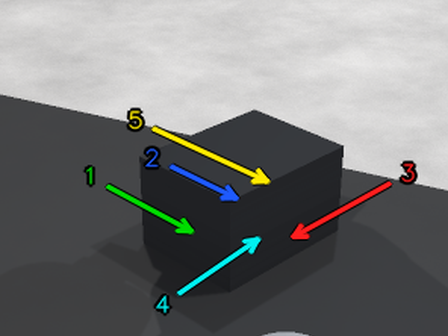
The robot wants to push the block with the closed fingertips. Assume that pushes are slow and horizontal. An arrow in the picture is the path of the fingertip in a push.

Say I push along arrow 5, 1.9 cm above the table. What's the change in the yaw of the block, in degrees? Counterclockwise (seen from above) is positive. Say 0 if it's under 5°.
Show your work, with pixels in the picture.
The push goes from (154, 128) to (266, 181).
In the picture, it goes mostly right.
The center of mass is at (243, 195).
The push's line passes above the center of mass.
Pushing right, above the center of mass, turns it clockwise.
Answer: -20
